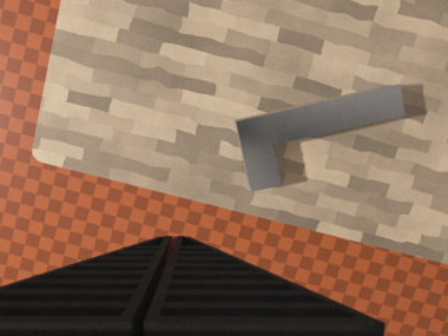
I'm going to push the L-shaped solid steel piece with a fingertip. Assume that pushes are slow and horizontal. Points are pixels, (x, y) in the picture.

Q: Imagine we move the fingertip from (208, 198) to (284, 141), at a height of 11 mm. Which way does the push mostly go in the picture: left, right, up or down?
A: right

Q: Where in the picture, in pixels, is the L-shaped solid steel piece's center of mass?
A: (304, 127)

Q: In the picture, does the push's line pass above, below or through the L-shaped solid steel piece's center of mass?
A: Through it

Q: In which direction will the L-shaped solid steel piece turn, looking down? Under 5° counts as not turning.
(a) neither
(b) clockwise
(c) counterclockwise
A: a
